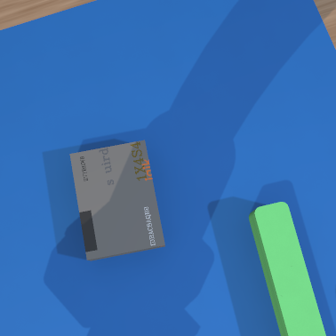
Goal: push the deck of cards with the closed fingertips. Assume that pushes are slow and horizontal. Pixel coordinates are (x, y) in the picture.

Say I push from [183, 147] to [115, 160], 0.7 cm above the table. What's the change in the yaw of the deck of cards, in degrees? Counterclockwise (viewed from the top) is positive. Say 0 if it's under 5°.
30
